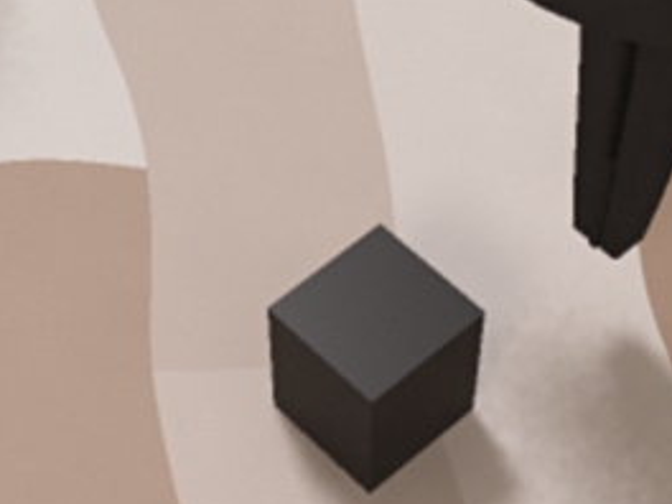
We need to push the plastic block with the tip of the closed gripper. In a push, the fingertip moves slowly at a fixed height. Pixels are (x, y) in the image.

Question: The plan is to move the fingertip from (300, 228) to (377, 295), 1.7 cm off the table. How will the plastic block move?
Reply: It slides, and turns clockwise by about 20° (seen from above).
